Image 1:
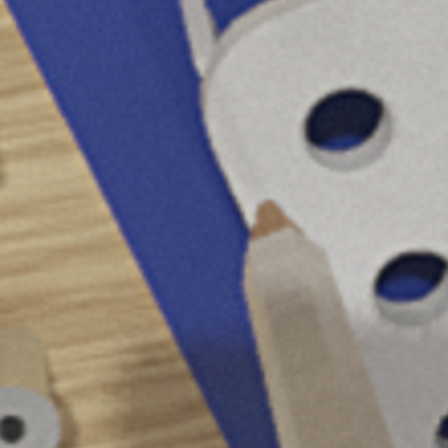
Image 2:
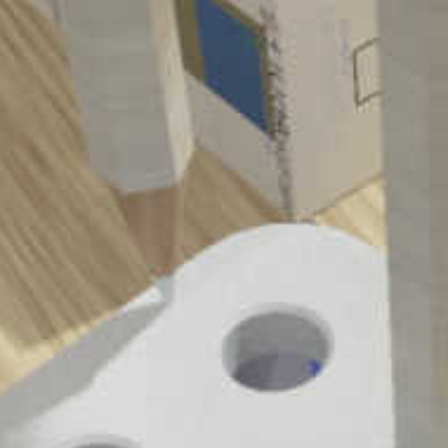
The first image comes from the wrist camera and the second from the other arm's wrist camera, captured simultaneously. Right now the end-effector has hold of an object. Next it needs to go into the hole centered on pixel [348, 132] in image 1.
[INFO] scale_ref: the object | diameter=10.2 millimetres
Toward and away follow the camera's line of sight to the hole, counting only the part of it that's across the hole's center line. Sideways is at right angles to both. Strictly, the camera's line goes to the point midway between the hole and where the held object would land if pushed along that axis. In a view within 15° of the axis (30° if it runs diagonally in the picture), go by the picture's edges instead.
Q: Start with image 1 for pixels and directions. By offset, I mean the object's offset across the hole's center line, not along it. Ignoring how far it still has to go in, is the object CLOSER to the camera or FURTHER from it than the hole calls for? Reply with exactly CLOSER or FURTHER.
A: FURTHER
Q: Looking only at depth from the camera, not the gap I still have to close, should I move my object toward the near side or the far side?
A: Toward the near side.
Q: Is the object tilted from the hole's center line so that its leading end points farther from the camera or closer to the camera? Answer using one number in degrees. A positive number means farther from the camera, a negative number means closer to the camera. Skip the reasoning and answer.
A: +0.2
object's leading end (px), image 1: x=263, y=194
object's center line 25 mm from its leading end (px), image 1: x=289, y=285
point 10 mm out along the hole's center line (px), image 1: x=362, y=164
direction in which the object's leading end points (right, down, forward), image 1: [-0.02, -0.39, 0.92]
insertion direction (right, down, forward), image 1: [-0.01, -0.39, 0.92]
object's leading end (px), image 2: x=168, y=301
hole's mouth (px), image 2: x=274, y=346
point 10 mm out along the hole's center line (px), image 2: x=265, y=279
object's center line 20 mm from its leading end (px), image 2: x=143, y=159
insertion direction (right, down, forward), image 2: [0.00, 0.61, 0.79]
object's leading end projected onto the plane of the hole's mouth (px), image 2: x=168, y=302
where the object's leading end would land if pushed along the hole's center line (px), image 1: x=263, y=194
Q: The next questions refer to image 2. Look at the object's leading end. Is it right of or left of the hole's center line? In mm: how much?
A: 10 mm left
